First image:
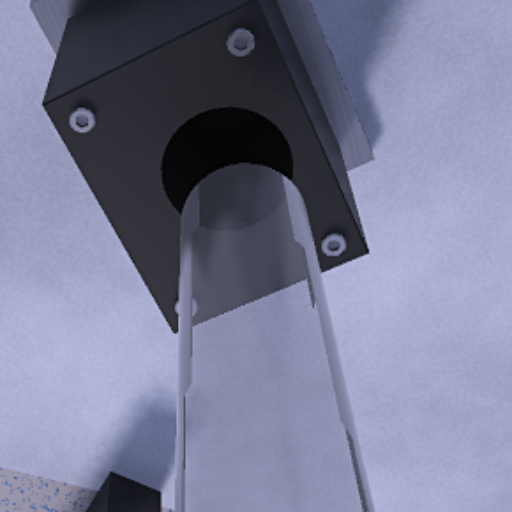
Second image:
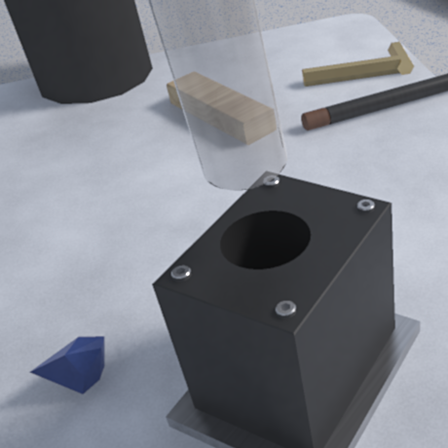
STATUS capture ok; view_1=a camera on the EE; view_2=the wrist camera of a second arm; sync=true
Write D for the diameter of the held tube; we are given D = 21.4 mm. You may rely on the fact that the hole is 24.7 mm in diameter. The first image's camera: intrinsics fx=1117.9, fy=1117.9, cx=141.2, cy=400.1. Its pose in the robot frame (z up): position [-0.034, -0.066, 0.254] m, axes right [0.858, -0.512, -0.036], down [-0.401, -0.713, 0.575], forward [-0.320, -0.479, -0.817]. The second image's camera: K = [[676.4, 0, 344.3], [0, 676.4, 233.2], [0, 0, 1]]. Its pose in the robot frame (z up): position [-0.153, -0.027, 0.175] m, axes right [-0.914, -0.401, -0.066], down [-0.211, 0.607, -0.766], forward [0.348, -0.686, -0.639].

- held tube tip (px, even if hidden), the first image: (243, 221)
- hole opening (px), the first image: (227, 171)
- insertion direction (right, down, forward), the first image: [0.04, -0.58, 0.82]
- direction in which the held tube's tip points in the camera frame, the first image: [0.04, -0.52, 0.85]
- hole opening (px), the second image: (265, 238)
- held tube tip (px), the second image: (246, 166)
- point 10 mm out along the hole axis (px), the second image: (260, 209)
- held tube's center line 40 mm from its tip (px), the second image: (206, 14)
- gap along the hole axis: 22.7 mm
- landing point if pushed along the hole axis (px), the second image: (259, 235)
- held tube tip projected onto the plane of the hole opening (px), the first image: (238, 167)

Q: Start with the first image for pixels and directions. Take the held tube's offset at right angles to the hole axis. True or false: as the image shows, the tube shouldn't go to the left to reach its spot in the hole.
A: False

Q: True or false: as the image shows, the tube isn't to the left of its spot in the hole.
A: True

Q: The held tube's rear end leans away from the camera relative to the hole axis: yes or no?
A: no

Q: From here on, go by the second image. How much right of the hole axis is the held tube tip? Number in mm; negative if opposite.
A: -1.5
